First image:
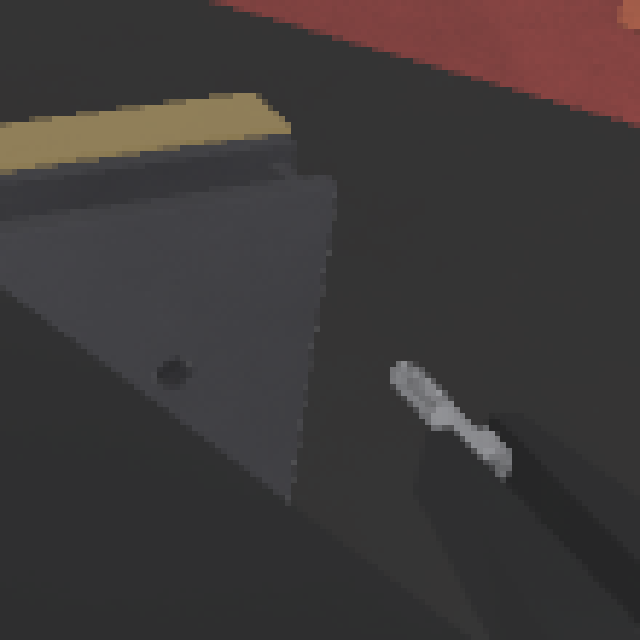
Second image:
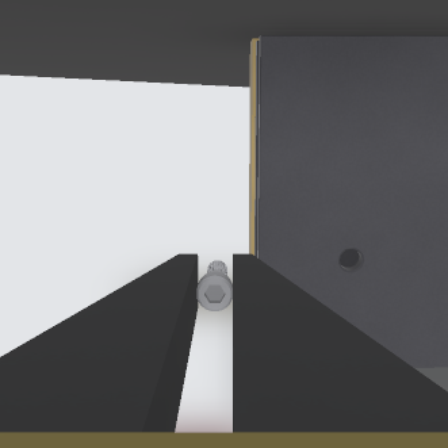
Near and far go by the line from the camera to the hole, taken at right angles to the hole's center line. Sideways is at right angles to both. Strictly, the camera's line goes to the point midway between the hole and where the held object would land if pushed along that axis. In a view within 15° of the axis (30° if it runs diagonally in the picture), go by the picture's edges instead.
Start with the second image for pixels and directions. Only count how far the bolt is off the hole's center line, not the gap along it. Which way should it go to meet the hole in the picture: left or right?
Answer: Right
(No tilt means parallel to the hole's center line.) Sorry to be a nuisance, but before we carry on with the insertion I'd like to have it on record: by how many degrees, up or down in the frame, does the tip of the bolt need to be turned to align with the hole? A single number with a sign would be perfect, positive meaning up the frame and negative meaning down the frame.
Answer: +2.0°
